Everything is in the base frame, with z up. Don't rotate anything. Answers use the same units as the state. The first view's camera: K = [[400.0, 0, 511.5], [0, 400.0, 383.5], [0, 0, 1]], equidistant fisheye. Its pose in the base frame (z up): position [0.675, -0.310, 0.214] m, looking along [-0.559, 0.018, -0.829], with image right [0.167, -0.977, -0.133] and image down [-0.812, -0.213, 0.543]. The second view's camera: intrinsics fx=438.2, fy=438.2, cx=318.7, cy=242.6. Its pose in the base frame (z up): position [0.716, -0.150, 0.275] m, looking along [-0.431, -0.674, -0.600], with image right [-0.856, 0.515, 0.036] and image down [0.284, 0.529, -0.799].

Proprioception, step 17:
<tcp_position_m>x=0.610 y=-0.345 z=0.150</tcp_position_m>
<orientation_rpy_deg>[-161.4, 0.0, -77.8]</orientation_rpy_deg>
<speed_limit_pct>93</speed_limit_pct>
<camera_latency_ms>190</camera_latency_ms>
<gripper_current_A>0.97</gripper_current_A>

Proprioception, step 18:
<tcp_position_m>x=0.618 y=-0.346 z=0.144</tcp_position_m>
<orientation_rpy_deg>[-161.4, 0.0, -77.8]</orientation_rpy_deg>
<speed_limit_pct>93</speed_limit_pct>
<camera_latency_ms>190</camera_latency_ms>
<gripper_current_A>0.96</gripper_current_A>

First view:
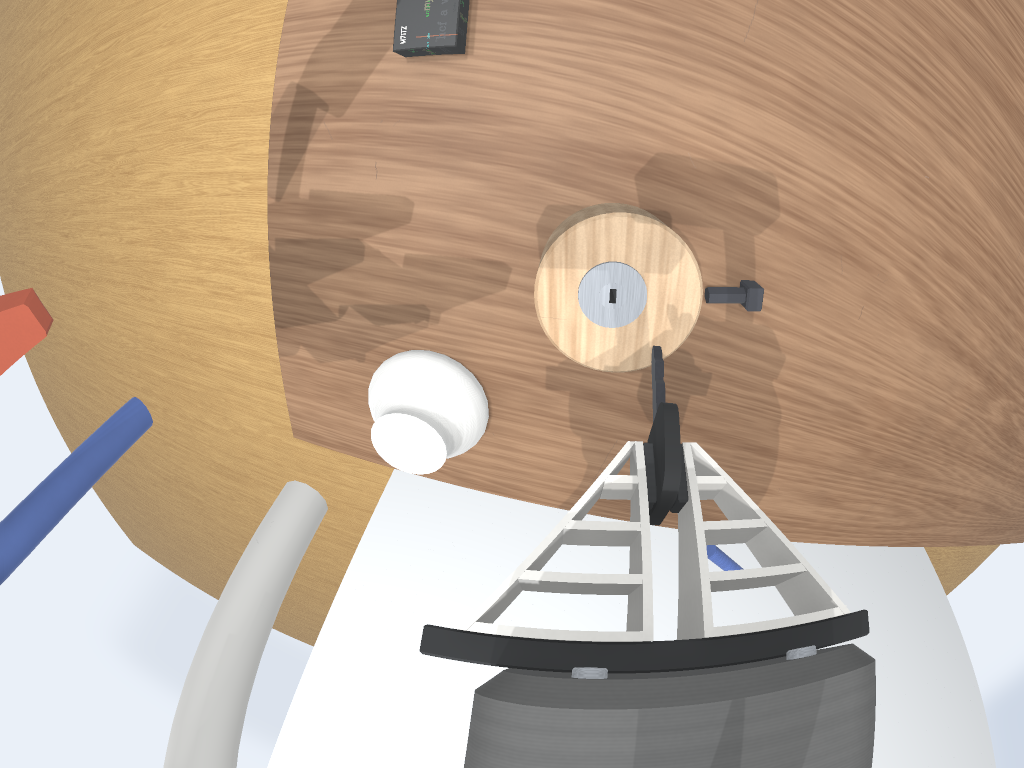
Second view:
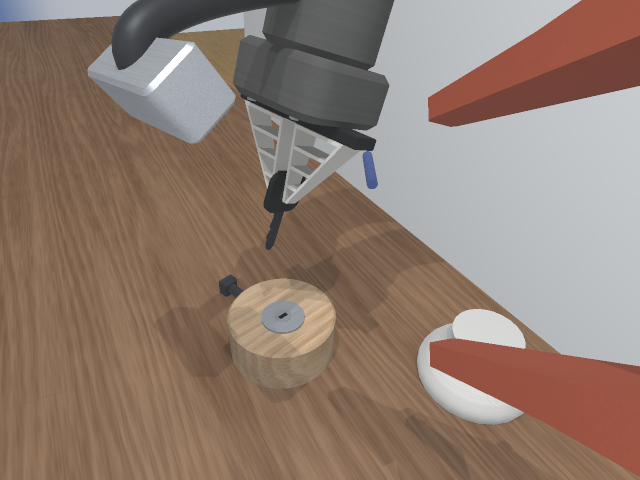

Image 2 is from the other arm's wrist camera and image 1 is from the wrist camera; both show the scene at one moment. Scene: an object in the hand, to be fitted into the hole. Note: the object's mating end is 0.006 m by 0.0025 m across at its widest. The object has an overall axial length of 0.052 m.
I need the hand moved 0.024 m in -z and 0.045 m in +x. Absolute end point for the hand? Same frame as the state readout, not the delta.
x=0.663 y=-0.346 z=0.120

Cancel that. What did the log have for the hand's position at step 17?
x=0.610 y=-0.345 z=0.150

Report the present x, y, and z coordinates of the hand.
x=0.618 y=-0.346 z=0.144

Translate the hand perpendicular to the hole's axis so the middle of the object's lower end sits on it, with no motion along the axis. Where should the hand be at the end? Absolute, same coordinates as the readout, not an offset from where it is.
x=0.611 y=-0.339 z=0.144
